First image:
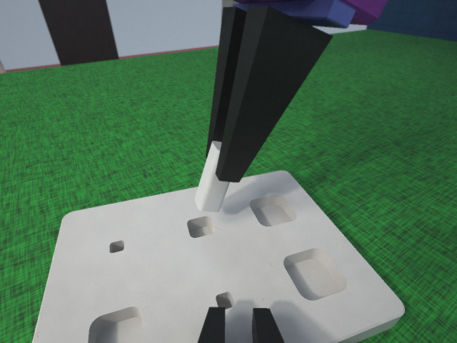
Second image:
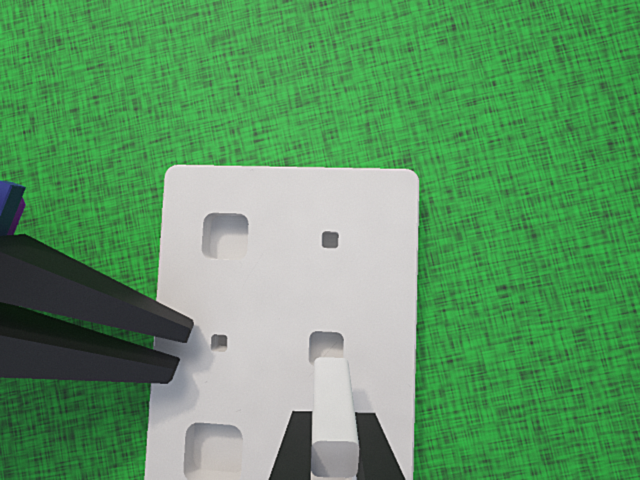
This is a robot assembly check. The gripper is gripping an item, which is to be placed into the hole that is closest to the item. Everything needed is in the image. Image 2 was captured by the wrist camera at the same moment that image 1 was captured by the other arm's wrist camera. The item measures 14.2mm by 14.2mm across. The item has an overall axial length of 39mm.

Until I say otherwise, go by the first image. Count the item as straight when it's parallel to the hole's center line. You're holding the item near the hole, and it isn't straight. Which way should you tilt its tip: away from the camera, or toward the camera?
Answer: away
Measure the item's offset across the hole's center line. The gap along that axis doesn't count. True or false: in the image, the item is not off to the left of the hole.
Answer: True
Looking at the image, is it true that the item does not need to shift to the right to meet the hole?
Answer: Yes
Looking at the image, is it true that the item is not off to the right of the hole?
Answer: No
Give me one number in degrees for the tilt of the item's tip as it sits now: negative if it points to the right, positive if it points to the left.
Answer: +18°
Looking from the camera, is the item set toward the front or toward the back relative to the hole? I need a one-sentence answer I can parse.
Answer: It is set toward the back.
